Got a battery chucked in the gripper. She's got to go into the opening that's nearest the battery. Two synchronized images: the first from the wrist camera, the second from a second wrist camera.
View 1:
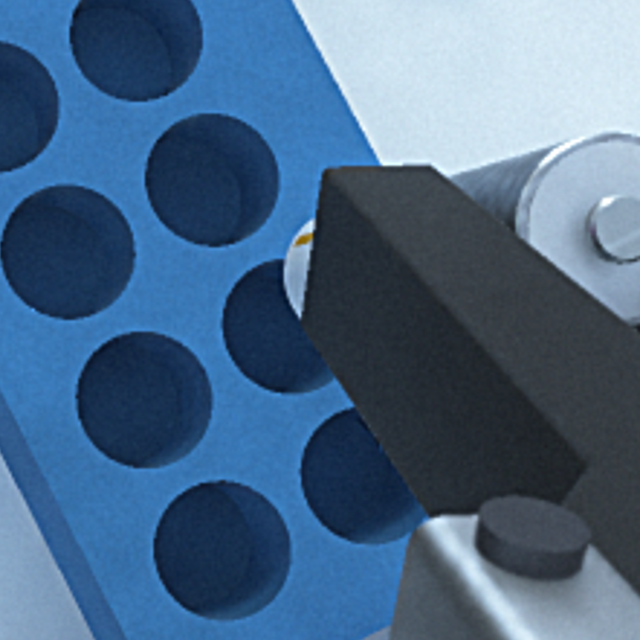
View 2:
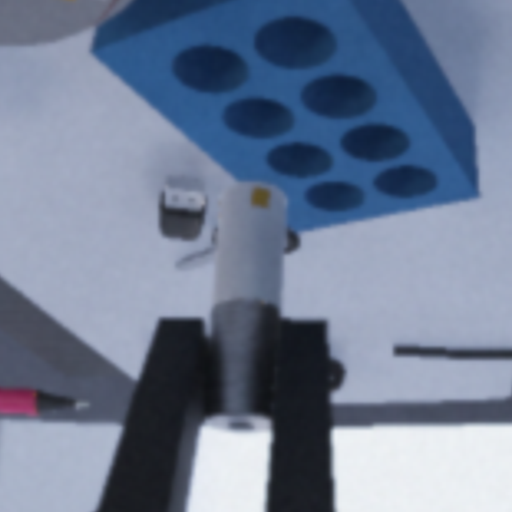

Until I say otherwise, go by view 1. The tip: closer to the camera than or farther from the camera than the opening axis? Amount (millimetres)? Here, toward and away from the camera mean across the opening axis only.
Farther, 1.1 mm

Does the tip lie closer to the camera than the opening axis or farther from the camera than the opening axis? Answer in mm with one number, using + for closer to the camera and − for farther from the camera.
-1.1

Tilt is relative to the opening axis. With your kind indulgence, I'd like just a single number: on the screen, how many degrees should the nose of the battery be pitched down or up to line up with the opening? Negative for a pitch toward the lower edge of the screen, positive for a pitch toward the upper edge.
-3.2°

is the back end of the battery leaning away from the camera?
no

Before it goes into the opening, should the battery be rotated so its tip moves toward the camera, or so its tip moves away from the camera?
It should be rotated so its tip moves toward the camera.
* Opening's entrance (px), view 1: [289, 326]
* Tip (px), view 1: [349, 275]
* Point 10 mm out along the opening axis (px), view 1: [322, 317]
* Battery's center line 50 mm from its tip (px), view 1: [616, 229]
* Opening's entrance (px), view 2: [258, 118]
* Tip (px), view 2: [253, 197]
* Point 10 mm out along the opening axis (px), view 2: [255, 157]
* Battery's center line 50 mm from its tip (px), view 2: [240, 425]
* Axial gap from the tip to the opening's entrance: 17.8 mm
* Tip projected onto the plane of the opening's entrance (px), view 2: [259, 128]
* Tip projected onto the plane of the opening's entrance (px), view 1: [289, 294]
